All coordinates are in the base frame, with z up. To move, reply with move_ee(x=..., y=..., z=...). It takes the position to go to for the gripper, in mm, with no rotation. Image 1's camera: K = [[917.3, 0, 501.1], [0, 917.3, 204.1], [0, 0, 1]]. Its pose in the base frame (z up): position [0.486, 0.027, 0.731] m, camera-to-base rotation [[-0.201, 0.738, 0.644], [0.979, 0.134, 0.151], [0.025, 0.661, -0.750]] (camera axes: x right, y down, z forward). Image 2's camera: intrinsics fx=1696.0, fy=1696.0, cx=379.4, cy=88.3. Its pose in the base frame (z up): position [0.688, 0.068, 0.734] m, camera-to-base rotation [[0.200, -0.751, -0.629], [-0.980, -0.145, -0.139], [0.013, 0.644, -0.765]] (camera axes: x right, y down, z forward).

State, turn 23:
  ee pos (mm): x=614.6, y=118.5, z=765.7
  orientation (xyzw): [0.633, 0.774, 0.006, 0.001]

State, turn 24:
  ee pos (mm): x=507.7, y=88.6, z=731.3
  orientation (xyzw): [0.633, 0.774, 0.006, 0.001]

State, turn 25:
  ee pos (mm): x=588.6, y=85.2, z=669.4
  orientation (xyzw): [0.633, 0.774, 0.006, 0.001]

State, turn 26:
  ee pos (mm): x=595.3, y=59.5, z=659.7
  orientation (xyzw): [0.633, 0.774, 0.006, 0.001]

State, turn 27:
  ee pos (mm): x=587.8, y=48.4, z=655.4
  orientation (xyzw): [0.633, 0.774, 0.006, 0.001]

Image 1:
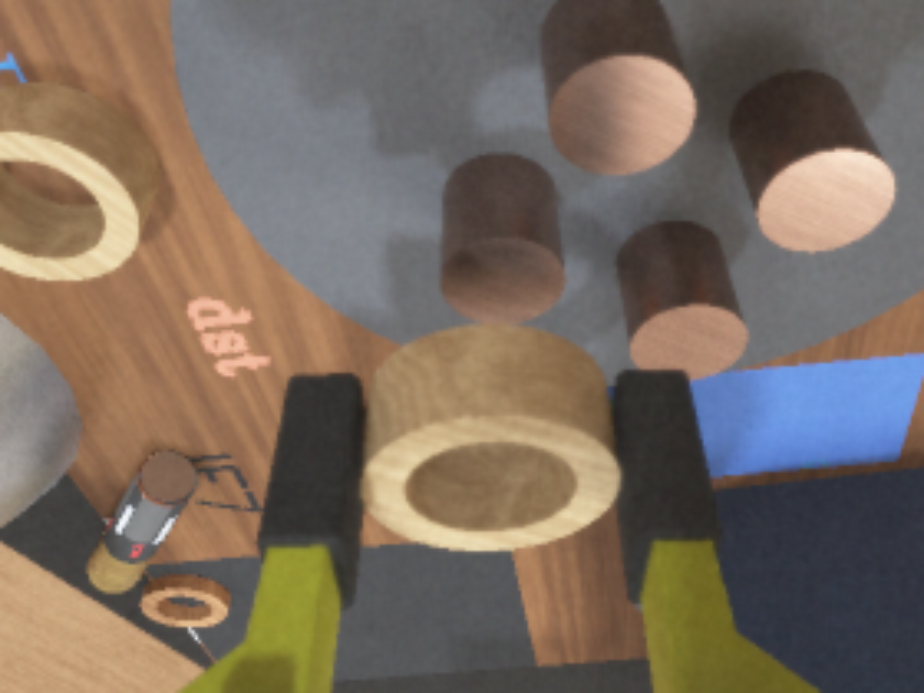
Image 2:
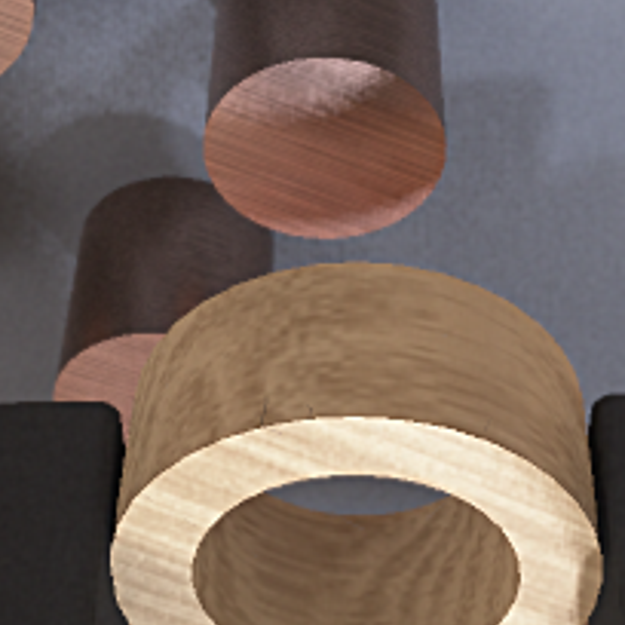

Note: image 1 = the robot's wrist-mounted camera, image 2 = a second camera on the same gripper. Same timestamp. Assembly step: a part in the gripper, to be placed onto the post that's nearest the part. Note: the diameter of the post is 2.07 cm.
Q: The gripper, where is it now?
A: x=587.8, y=48.4, z=655.4
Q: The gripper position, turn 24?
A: x=507.7, y=88.6, z=731.3
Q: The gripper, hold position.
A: move_ee(x=587.8, y=48.4, z=655.4)
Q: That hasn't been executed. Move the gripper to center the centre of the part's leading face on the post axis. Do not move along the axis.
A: move_ee(x=590.8, y=51.9, z=655.4)
